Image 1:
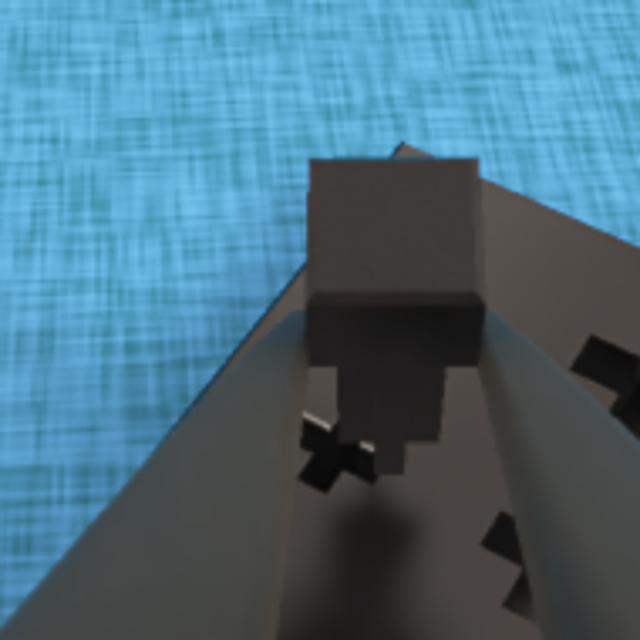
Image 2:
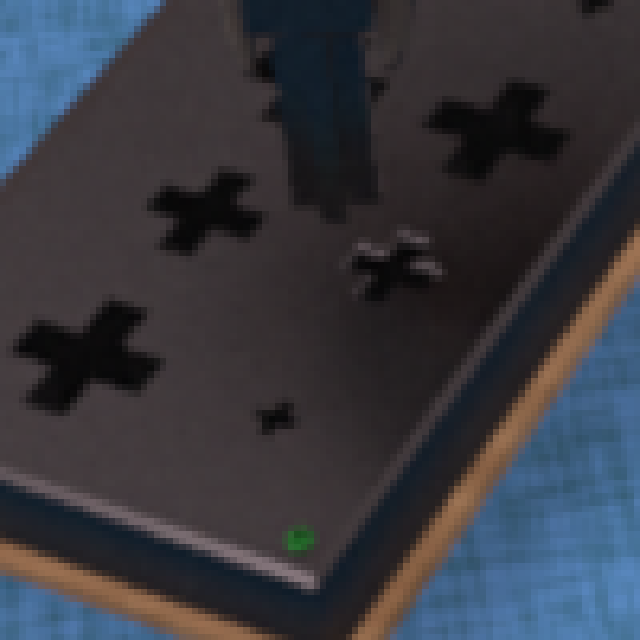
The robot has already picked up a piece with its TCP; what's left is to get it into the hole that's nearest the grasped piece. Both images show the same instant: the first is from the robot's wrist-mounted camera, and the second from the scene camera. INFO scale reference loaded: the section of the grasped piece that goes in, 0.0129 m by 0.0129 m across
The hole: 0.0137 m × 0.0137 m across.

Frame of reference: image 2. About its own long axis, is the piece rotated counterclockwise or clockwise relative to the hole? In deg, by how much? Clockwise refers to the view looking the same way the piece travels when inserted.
Counterclockwise, 30°
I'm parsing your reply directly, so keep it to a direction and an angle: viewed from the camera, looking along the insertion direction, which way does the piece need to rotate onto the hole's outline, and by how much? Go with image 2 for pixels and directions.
clockwise 30°
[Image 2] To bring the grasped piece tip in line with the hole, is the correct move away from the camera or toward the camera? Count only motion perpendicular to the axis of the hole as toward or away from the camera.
Toward
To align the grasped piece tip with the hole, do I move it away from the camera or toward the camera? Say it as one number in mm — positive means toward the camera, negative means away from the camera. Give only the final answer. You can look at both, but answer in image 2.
5.2
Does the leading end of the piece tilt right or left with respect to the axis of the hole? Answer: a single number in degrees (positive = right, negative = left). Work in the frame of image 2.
-5
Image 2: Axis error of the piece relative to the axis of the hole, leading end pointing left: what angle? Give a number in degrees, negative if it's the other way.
5
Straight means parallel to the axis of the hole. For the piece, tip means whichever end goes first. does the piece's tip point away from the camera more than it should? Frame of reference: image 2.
no
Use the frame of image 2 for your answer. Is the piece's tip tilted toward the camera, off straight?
Yes.
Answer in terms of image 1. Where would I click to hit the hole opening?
(336, 447)
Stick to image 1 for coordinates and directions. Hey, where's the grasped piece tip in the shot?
(388, 430)
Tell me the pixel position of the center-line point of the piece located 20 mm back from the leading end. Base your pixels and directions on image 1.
(391, 356)
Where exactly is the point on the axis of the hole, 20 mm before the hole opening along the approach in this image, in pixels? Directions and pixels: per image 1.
(344, 359)
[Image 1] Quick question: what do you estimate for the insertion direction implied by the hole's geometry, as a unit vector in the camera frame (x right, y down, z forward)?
[-0.04, 0.62, 0.78]
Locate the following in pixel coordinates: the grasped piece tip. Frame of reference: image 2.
(337, 201)
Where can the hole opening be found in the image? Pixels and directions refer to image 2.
(390, 268)
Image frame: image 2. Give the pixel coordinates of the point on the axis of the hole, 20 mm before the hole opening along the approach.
(368, 170)
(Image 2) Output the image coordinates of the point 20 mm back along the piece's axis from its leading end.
(323, 86)
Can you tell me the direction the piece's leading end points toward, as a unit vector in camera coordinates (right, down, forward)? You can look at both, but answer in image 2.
[0.01, 0.75, 0.66]
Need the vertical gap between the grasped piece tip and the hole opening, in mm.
10.7 mm
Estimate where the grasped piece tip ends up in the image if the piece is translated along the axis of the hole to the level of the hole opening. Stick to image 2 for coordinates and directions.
(349, 253)
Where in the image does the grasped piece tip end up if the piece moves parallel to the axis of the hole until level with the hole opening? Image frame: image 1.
(382, 475)
